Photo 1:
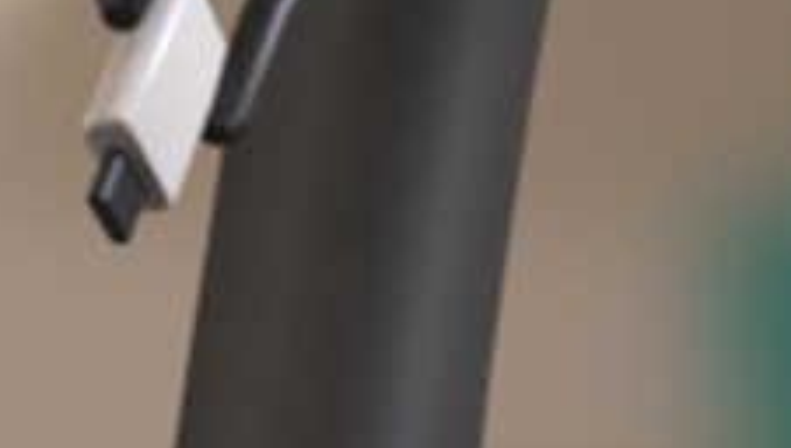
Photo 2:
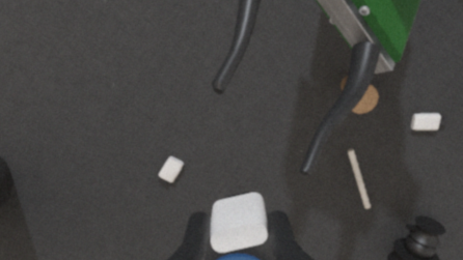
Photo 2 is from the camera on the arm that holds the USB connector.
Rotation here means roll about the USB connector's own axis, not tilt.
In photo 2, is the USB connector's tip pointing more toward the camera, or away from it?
Away
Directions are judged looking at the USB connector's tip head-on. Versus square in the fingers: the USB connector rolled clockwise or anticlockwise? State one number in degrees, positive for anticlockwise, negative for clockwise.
-13
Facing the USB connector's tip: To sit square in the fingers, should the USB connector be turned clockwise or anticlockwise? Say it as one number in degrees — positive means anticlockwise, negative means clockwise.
13
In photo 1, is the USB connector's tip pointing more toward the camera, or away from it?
Toward
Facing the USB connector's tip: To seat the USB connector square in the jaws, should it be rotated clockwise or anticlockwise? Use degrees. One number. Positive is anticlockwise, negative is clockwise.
13
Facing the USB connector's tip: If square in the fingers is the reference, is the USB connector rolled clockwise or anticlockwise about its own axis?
Clockwise
